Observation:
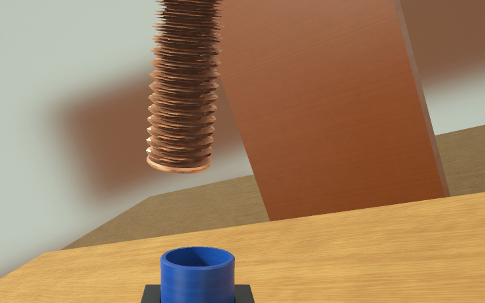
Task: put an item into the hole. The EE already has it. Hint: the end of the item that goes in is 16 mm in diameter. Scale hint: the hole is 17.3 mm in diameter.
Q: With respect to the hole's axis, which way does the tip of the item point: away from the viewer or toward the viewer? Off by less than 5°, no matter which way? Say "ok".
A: away

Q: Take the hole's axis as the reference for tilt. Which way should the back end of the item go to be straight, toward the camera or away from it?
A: Away from the camera, by 12°.

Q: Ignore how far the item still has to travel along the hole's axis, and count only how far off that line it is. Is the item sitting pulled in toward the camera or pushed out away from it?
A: Pulled in toward the camera, 8 mm.

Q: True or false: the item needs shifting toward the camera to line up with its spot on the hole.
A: False

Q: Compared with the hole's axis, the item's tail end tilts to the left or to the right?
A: right

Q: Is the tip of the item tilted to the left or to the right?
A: The tip is tilted to the left.

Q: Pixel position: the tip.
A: [178, 163]

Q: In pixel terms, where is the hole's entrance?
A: [197, 256]

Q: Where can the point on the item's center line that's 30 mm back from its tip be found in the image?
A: [187, 32]

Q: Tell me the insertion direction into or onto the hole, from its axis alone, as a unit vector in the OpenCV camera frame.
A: [0.00, 0.98, 0.18]

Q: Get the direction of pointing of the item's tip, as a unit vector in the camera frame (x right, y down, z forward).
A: [-0.08, 0.92, 0.37]

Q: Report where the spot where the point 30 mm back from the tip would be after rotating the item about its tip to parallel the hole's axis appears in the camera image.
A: [177, 33]
